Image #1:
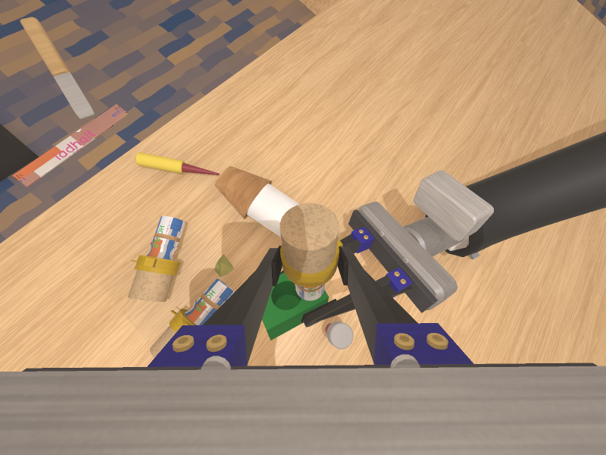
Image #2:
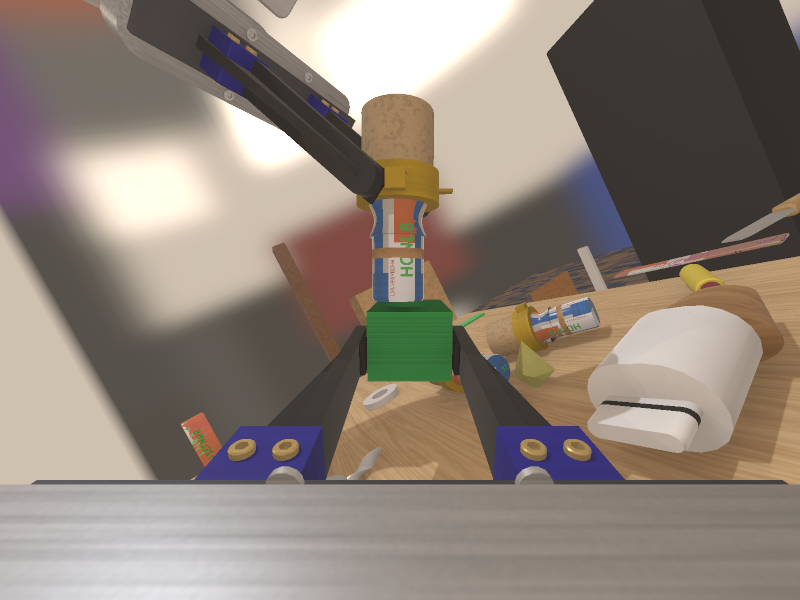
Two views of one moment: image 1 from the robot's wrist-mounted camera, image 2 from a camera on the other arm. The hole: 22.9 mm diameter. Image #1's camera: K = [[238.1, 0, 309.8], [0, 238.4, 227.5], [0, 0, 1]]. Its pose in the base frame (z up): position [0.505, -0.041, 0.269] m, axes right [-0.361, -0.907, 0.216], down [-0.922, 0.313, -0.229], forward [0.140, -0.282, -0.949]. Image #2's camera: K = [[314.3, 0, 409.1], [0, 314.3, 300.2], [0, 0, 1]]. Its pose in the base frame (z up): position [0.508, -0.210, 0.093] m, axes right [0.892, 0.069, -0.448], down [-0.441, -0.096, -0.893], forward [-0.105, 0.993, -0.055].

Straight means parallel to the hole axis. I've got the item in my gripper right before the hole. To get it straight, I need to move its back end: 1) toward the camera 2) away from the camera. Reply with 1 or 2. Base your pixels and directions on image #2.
1
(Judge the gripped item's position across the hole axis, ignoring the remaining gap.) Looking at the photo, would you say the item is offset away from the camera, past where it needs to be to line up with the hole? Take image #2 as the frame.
No
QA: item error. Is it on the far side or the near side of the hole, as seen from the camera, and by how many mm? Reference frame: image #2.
Near side, 18 mm
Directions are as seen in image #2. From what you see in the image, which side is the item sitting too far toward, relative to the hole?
The left
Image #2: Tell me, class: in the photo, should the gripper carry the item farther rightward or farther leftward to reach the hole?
It should carry it farther rightward.
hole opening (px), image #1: (286, 294)
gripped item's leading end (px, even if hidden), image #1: (310, 287)
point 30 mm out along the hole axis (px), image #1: (284, 276)
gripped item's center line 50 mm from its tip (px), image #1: (309, 252)
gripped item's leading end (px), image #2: (398, 300)
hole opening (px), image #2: (408, 304)
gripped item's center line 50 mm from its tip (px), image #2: (397, 180)
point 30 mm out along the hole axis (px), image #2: (408, 241)
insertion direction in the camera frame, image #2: [0.00, 1.00, 0.10]
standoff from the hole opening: 4 mm
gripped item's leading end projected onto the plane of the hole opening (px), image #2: (398, 308)
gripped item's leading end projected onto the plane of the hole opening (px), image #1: (309, 289)
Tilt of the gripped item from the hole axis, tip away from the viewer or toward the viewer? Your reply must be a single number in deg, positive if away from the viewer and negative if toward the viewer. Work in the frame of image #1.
+1
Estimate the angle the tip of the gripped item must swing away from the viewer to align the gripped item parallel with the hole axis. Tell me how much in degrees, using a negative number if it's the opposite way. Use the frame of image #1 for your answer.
-1
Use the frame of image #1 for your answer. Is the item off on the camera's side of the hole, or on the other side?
the other side
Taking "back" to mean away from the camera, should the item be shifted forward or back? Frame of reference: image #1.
forward
